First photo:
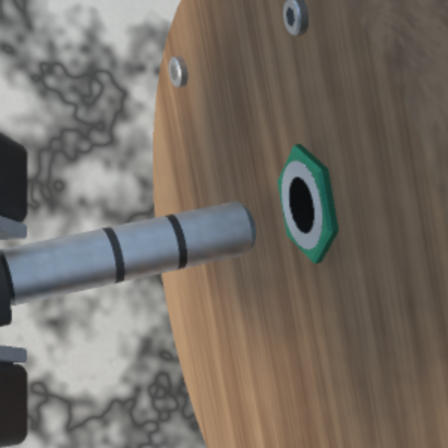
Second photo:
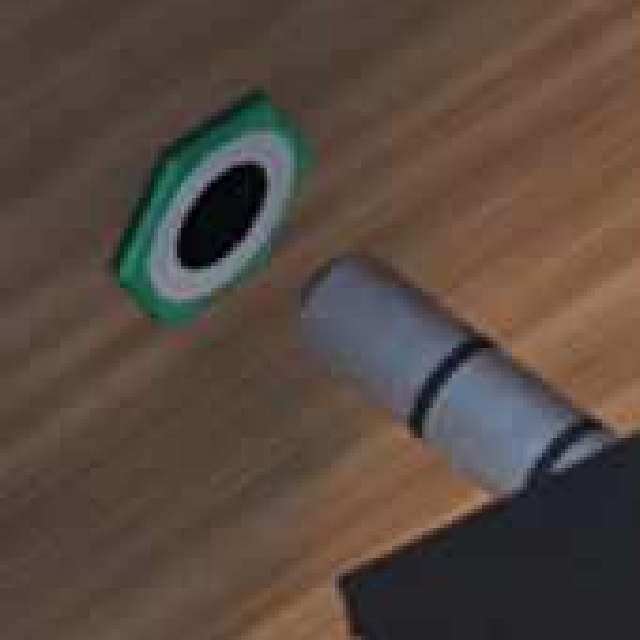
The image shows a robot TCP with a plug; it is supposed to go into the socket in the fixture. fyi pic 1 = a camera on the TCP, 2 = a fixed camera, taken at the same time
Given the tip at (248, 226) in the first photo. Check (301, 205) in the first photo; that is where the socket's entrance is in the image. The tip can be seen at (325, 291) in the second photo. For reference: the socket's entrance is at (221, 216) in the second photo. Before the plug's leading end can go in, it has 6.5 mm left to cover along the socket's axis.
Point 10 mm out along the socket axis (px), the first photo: (224, 219)
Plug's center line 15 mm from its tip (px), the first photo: (127, 251)
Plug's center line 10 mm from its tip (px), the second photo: (465, 397)
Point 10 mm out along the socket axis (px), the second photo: (356, 316)
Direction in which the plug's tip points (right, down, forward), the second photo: [-0.69, -0.56, 0.46]
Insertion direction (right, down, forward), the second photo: [-0.67, -0.54, 0.51]
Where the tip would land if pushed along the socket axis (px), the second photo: (238, 227)
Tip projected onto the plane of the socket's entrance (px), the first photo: (297, 217)
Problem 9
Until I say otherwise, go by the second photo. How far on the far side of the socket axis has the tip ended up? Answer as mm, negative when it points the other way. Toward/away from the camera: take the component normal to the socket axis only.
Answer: 2.2
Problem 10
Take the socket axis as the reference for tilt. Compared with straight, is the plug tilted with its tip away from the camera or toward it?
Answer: It's tilted with its tip toward the camera.
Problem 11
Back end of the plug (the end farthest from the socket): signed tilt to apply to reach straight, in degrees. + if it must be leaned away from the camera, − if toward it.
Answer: -3°
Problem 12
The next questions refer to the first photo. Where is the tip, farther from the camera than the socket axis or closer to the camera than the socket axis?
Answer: Farther
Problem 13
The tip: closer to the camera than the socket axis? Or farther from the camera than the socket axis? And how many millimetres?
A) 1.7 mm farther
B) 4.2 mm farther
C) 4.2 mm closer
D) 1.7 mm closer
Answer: A
